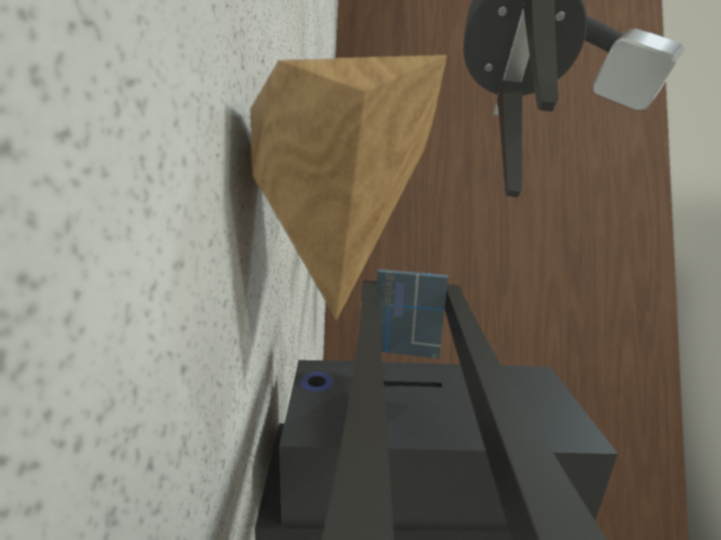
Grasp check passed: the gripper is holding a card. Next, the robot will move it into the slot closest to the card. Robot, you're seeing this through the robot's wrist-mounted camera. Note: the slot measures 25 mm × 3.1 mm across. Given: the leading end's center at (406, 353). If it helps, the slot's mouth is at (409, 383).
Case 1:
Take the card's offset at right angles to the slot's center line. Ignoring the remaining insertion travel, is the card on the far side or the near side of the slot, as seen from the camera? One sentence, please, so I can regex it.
It is on the far side.
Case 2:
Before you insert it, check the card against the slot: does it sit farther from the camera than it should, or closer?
Farther
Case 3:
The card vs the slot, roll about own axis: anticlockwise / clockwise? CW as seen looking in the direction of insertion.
clockwise
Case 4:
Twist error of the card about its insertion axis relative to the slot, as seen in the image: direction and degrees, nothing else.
clockwise 11.8°
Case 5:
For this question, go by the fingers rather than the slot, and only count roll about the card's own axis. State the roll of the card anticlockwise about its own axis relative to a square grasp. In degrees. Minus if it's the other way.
-10.8
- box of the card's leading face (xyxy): [374, 348, 439, 359]
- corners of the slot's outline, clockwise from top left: (375, 380), (441, 382), (442, 387), (376, 385)
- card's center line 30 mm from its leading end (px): (411, 278)
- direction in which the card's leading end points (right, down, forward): [-0.02, 0.94, 0.35]
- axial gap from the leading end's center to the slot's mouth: 12.0 mm
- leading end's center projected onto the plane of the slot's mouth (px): (403, 381)
